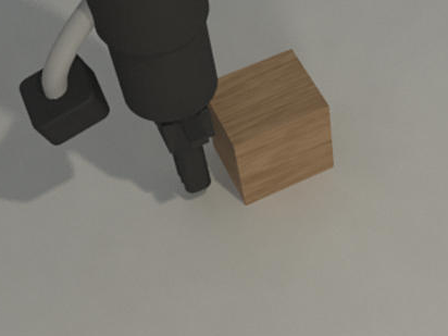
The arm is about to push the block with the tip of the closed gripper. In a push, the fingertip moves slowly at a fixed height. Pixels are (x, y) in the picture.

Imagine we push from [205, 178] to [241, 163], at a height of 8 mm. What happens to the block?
It slides along with almost no turn.
